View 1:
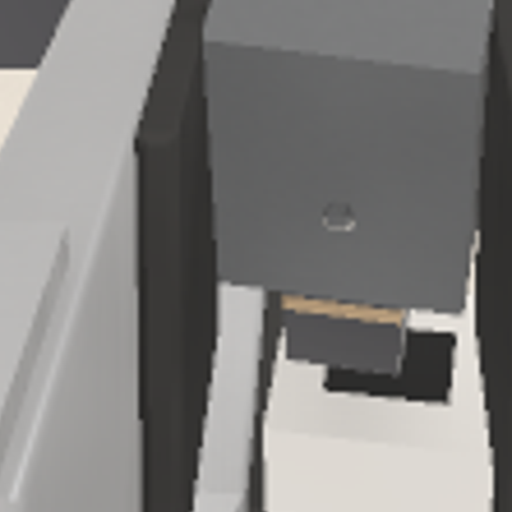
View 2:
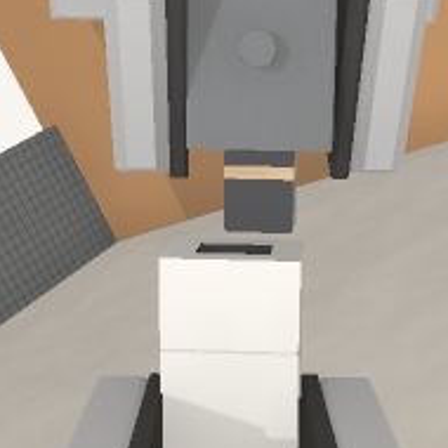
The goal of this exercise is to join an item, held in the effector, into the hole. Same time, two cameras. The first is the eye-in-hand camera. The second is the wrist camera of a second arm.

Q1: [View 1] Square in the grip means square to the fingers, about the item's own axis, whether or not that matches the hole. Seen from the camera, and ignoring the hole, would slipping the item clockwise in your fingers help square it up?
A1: No

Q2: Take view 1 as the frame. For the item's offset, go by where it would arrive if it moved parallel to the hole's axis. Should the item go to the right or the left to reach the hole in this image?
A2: The right
